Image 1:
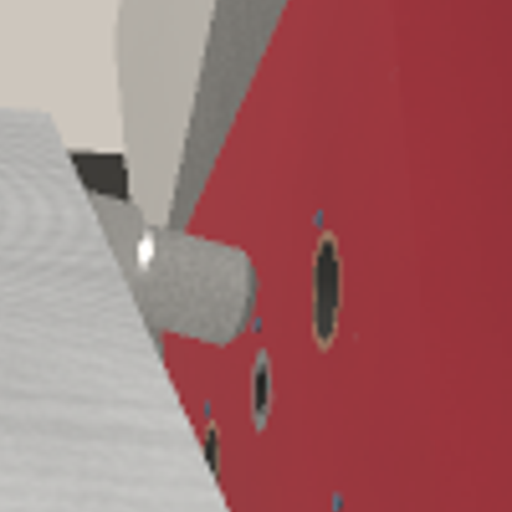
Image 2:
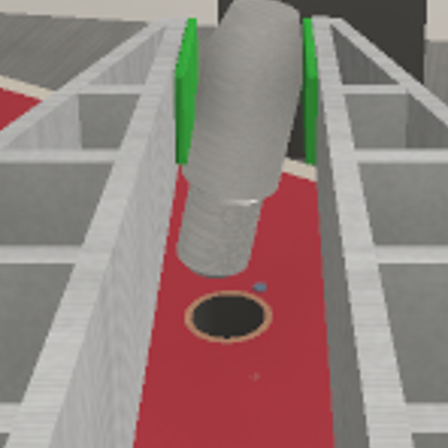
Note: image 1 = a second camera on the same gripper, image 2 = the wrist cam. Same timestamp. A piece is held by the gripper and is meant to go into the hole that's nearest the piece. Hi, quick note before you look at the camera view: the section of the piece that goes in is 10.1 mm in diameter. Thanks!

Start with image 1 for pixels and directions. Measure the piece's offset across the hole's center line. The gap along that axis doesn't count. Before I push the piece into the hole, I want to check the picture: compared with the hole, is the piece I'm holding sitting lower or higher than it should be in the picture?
lower
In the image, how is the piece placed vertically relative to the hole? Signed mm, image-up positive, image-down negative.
-1.9 mm
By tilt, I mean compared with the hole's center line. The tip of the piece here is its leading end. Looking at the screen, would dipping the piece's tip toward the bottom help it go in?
No
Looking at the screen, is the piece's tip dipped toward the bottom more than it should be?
Yes
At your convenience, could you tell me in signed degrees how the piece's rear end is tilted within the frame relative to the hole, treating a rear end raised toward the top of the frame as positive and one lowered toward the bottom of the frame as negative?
+10°
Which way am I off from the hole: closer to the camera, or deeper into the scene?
Deeper into the scene.
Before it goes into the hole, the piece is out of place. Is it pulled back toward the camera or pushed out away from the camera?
Pushed out
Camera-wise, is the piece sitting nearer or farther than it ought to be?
farther
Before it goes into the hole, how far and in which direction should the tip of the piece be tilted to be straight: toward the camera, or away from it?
7° toward the camera
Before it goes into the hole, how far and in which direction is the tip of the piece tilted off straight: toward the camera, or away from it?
7° away from the camera
